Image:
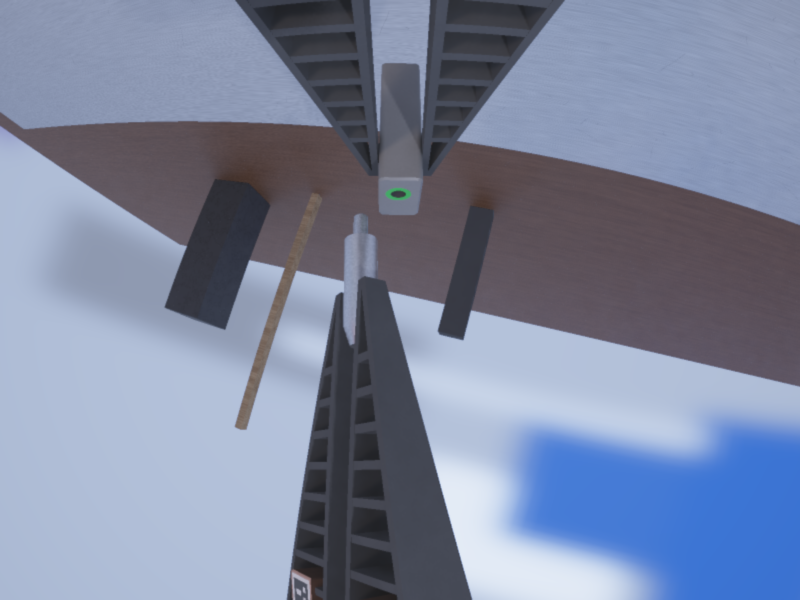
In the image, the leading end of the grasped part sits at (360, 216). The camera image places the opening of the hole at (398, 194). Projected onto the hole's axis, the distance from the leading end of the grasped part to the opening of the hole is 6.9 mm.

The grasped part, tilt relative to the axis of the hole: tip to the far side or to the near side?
far side
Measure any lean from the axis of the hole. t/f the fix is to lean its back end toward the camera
false
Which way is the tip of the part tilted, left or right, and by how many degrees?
Left, 2 degrees
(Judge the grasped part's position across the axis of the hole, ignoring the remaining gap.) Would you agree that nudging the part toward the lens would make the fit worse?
No
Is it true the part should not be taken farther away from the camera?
Yes
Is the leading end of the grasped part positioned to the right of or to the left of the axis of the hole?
left
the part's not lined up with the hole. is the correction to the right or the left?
to the right
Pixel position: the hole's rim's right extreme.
(406, 194)
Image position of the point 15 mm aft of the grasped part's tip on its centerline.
(360, 250)
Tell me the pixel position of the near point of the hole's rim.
(398, 190)
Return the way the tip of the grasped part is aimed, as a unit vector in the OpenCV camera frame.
[-0.04, -0.93, 0.36]
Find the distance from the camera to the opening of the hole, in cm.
17.5 cm
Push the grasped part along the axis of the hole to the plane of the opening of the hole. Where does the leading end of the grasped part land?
(361, 200)
